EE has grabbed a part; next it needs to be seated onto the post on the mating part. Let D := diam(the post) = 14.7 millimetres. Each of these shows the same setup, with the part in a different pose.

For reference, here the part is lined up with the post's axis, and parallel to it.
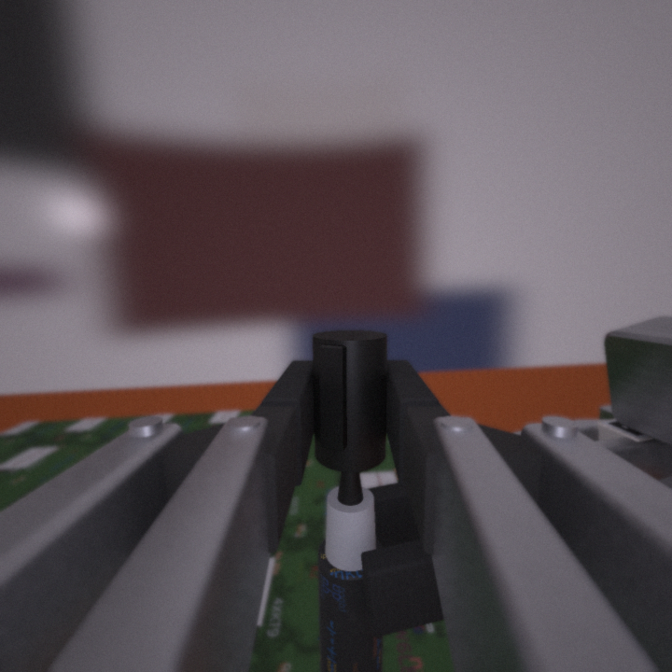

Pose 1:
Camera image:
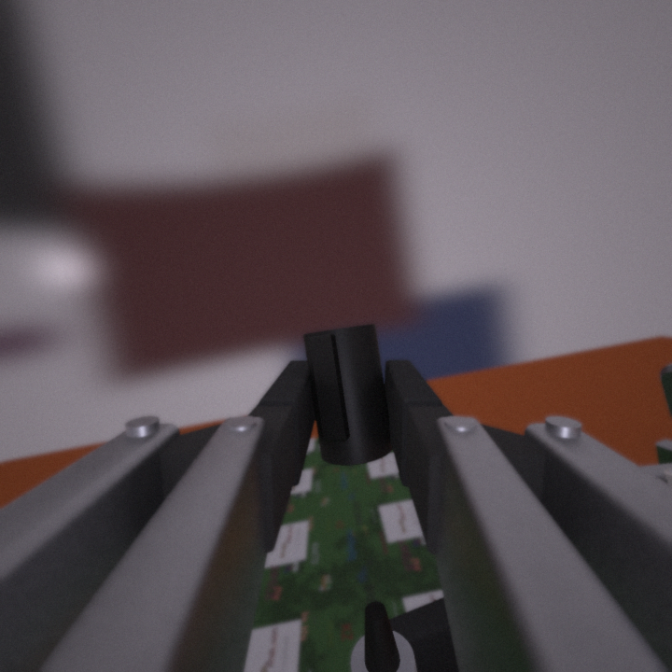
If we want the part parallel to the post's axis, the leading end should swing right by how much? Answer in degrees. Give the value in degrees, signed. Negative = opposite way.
0

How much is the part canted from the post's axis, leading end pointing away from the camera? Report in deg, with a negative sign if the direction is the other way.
-6

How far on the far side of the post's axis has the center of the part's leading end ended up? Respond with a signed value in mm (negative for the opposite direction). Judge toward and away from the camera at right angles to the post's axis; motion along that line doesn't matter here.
25.7
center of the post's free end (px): (375, 610)
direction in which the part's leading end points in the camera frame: [0.15, 0.99, 0.00]

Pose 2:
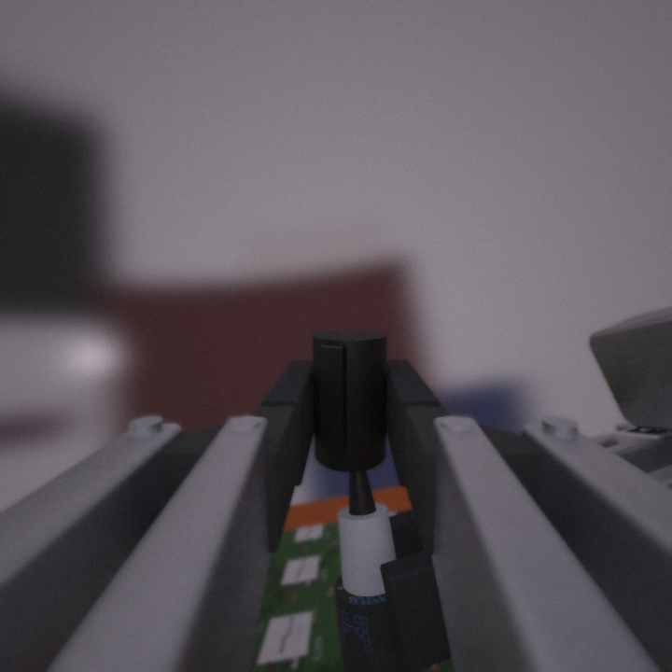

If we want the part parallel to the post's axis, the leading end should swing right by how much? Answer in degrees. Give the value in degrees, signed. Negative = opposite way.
6

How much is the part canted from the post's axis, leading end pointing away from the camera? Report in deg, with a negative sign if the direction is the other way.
18

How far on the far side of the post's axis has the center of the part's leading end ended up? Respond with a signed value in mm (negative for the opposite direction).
1.8

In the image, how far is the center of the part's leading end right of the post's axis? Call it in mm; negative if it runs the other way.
-1.5
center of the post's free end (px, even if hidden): (357, 467)
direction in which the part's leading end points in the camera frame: [0.01, 0.99, 0.15]

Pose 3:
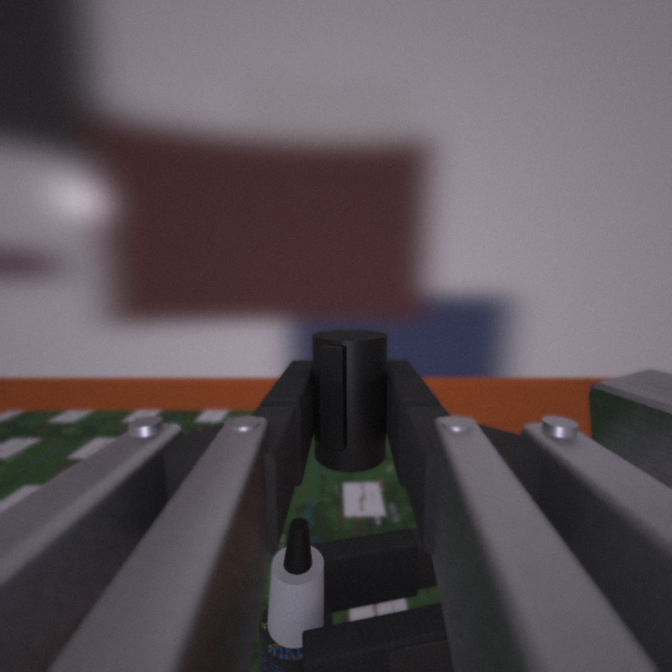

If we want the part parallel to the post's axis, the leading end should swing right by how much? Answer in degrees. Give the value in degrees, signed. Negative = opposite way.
-3

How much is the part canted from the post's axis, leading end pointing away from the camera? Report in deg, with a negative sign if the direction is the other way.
0

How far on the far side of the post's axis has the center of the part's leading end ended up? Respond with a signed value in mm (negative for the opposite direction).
10.8

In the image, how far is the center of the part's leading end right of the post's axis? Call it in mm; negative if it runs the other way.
12.7
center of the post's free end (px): (299, 523)
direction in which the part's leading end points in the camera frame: [0.01, 0.99, 0.15]

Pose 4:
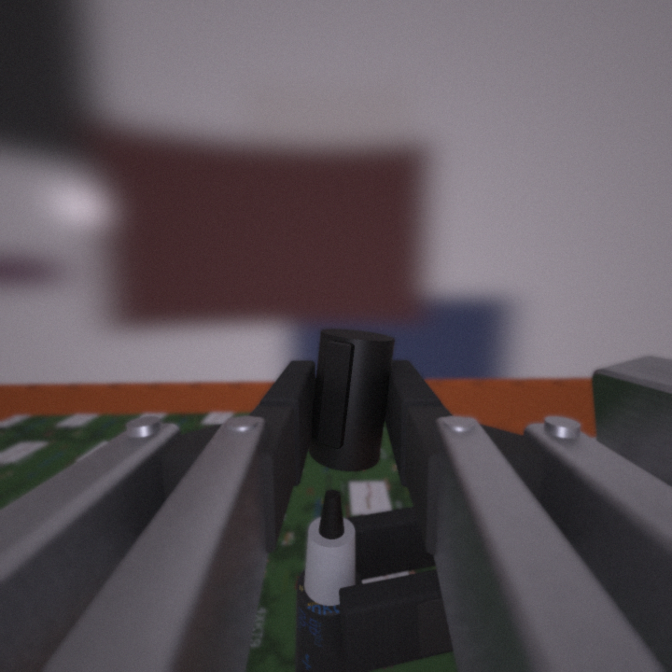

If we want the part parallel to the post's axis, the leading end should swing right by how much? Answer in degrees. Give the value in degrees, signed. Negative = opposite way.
4

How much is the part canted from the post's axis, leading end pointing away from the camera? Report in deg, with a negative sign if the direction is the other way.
0

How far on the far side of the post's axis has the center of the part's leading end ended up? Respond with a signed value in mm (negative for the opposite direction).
0.9

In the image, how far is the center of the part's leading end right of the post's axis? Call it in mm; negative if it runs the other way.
2.7
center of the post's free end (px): (332, 493)
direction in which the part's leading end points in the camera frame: [-0.11, 0.99, 0.13]

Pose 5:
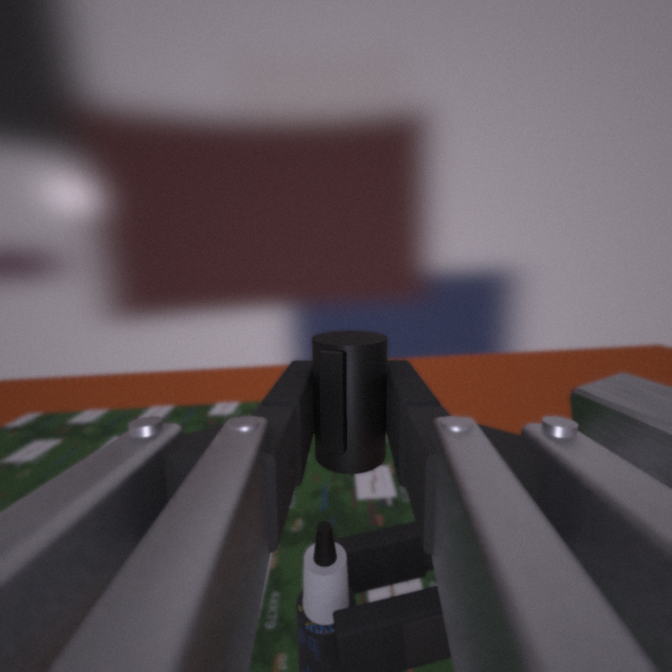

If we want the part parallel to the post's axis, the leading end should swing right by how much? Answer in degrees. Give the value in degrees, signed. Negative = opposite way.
0

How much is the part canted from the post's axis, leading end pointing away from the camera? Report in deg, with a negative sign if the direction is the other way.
0

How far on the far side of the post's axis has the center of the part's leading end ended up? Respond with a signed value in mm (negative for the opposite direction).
-3.7

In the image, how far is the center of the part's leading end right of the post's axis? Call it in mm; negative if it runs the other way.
7.8
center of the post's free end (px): (324, 525)
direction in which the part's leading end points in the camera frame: [0.01, 0.98, 0.20]

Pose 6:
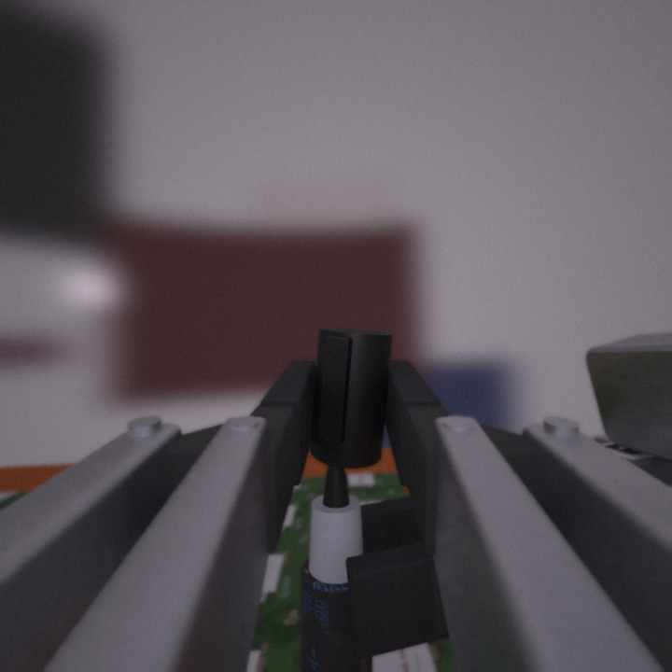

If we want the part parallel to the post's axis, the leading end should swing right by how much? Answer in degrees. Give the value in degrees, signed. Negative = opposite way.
5

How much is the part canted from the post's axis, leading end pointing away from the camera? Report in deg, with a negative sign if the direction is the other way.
7

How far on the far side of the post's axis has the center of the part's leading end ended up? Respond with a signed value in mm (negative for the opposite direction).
-0.1

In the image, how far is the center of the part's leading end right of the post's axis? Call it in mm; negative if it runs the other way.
2.6
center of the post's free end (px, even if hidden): (336, 460)
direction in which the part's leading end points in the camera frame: [-0.08, 0.99, 0.07]

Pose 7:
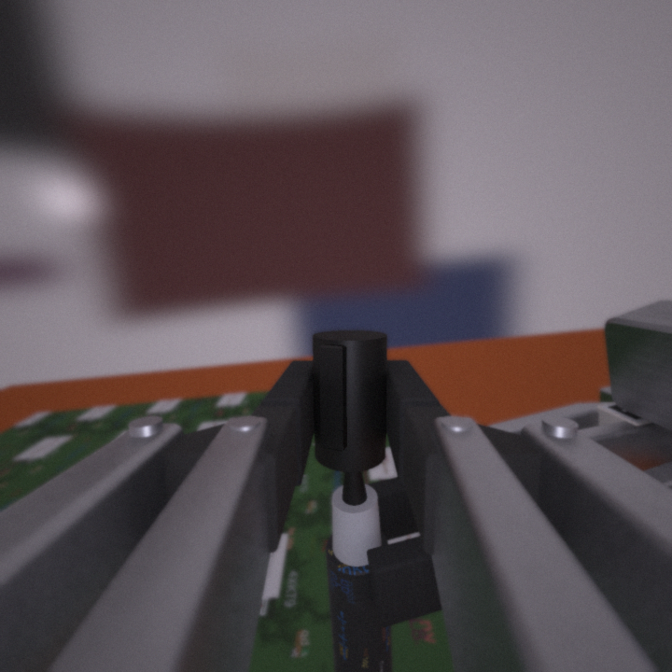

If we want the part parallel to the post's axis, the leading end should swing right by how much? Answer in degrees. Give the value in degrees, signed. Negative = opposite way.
3

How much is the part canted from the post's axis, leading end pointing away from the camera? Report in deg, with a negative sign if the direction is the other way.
-4

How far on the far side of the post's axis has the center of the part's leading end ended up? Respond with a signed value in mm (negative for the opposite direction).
-1.6

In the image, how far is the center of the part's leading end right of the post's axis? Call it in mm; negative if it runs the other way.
-0.6
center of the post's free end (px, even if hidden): (352, 462)
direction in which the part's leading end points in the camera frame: [0.01, 0.99, 0.15]
